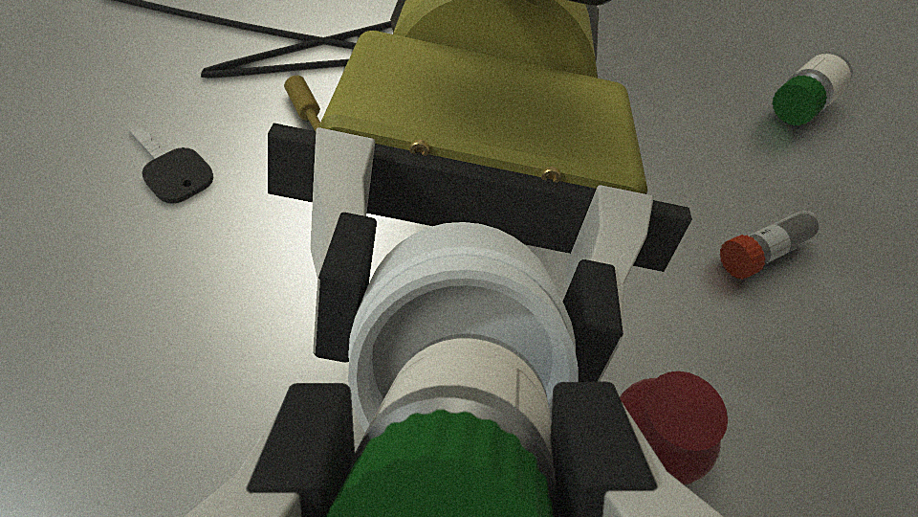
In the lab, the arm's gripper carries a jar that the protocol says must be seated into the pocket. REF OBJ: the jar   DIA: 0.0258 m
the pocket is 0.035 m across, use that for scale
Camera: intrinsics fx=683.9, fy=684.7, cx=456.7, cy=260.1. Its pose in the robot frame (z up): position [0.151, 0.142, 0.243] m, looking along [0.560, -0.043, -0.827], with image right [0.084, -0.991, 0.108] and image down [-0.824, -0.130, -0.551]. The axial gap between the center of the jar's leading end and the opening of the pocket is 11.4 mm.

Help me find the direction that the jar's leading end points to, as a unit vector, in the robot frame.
[0.69, -0.12, -0.71]
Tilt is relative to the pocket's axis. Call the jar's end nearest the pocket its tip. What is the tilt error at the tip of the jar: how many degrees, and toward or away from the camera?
5° away from the camera
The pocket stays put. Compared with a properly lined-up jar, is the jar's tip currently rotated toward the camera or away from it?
The tip is rotated 5° away from the camera.
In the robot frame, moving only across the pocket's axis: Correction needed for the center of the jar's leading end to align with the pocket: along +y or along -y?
+y
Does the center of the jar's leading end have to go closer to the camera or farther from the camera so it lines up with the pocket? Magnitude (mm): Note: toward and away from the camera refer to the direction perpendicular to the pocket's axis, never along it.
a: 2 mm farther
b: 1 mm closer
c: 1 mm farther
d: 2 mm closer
c
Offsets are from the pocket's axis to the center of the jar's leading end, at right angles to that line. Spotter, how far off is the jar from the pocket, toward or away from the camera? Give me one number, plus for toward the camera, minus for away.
+1 mm
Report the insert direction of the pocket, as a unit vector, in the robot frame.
[0.75, 0.00, -0.66]
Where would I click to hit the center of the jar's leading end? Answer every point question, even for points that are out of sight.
x=469, y=405
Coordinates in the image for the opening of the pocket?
x=463, y=380
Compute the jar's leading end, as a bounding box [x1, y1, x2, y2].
[405, 342, 535, 467]
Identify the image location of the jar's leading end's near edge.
x=467, y=342
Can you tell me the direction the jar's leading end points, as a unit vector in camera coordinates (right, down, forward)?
[0.10, -0.17, 0.98]
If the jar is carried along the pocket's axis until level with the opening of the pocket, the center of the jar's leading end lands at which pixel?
x=468, y=377
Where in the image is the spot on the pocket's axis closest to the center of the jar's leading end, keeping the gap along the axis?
x=464, y=410
